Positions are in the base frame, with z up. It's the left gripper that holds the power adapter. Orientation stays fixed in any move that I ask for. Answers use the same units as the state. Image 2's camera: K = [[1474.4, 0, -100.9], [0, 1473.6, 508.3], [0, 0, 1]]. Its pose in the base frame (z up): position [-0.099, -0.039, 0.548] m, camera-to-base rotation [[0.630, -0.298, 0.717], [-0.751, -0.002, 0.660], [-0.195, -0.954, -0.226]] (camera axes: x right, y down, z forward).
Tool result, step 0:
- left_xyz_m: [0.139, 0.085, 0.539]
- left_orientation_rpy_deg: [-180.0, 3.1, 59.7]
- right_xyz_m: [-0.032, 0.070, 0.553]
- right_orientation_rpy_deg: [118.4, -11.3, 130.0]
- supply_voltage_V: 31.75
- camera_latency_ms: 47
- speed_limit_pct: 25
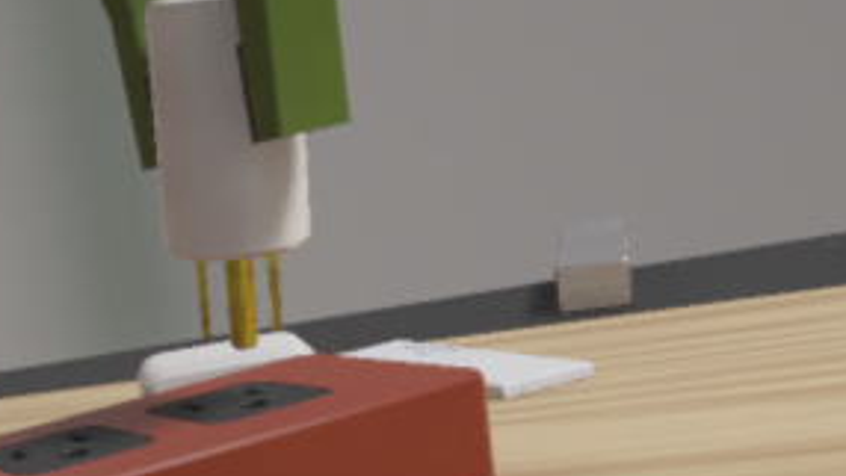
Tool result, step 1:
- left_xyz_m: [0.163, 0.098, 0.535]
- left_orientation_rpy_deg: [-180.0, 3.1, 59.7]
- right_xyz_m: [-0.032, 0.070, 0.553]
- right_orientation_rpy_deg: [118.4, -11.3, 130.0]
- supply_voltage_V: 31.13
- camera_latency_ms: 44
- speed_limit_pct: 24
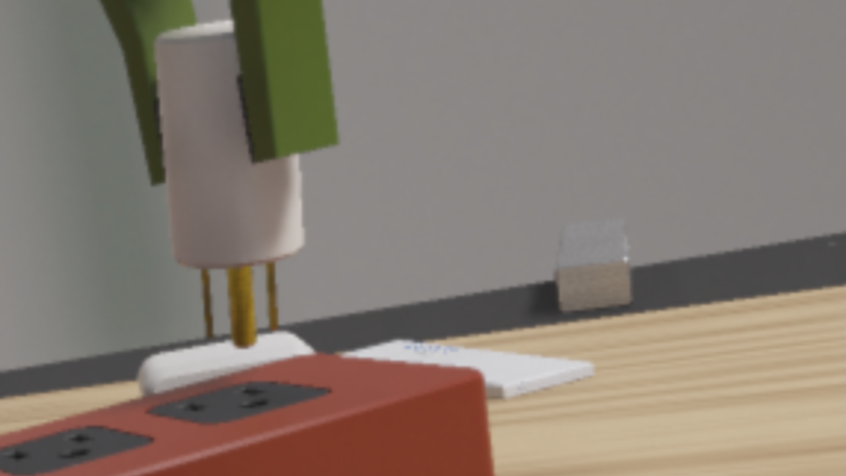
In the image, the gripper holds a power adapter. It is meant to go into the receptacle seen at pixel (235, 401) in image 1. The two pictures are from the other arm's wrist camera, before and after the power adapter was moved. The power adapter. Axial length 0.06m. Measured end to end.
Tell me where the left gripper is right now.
[0.163, 0.098, 0.535]
